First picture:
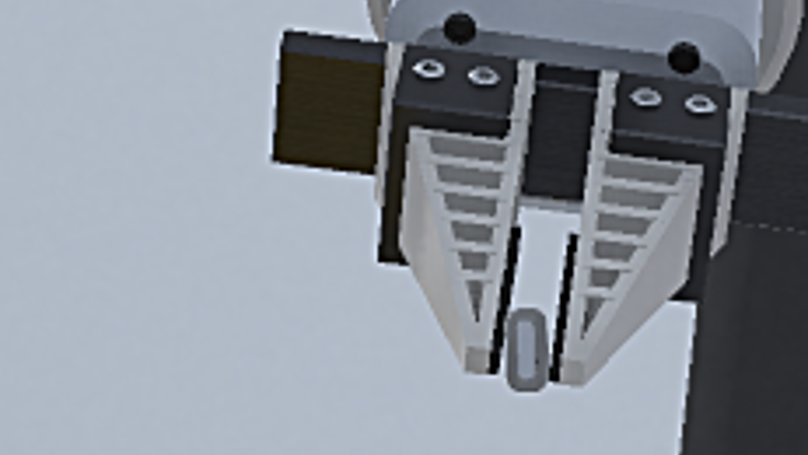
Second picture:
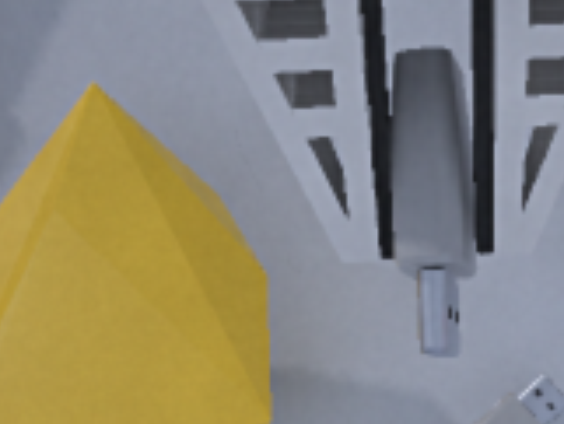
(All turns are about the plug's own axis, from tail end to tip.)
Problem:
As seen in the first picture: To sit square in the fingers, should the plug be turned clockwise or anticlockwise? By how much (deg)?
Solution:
clockwise, 10 degrees
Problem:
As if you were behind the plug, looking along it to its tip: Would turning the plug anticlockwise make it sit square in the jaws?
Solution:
yes
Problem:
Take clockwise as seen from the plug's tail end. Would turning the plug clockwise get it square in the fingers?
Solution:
no
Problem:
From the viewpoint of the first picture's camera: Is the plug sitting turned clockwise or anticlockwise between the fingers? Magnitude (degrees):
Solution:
anticlockwise, 10 degrees
